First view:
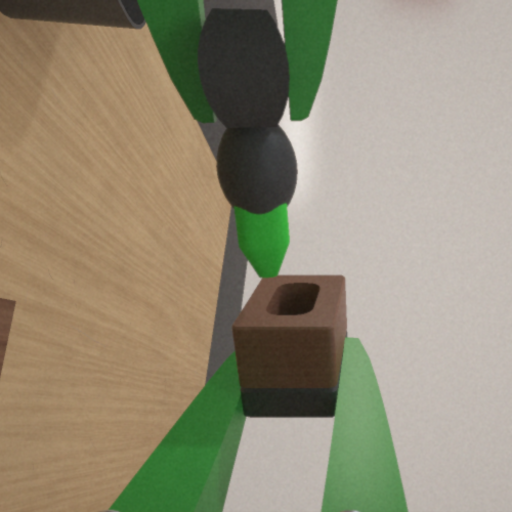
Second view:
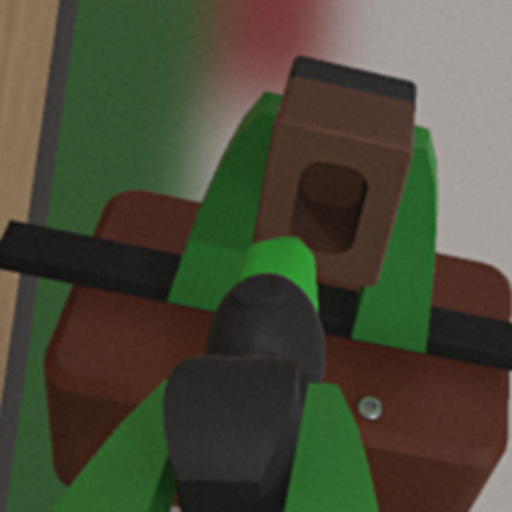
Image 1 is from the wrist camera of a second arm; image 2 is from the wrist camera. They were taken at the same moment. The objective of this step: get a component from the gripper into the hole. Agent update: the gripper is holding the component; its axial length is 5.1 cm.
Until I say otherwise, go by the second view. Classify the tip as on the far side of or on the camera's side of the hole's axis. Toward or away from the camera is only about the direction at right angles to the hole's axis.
far side

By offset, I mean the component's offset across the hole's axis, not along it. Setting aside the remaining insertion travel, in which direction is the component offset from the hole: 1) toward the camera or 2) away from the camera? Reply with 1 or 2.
2
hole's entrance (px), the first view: x=294, y=297

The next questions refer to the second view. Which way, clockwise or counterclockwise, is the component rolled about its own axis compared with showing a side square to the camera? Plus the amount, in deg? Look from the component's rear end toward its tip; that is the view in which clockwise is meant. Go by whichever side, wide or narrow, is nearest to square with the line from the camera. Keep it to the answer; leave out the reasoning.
14.2 degrees counterclockwise
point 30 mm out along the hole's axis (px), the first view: x=284, y=170

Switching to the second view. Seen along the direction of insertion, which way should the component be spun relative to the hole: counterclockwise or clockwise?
It should be spun clockwise.

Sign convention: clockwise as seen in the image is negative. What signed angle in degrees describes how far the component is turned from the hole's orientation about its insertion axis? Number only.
13.2
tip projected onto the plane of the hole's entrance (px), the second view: x=296, y=223
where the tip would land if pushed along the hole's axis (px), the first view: x=271, y=305
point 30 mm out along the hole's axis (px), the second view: x=304, y=333
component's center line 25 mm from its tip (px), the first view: x=257, y=158

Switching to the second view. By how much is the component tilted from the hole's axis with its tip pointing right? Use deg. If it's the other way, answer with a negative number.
0.1
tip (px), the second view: x=289, y=254
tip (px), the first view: x=268, y=271
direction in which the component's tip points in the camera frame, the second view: [0.02, -0.57, 0.82]
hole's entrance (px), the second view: x=327, y=209
